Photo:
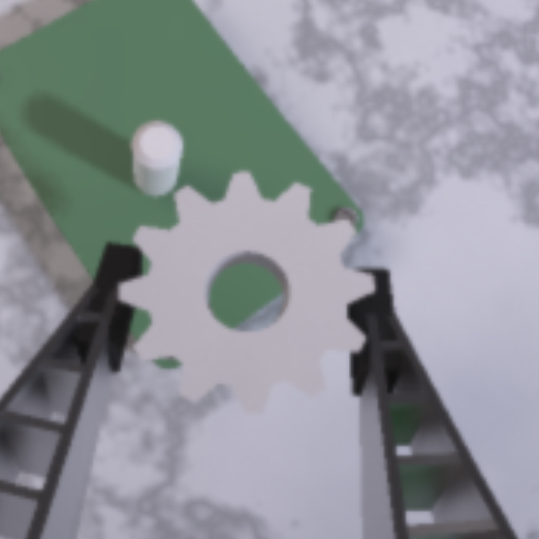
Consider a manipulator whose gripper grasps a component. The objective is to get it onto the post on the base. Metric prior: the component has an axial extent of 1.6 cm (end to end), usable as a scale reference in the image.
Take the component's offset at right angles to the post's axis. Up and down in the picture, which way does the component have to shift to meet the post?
Up
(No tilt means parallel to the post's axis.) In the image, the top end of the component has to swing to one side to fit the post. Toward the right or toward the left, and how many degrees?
Toward the right, 7°
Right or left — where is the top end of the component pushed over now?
It is pushed over to the left.
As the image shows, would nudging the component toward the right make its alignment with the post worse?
Yes
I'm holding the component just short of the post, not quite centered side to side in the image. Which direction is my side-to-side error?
Rightward.
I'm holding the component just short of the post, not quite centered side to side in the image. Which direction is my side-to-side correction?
Leftward.
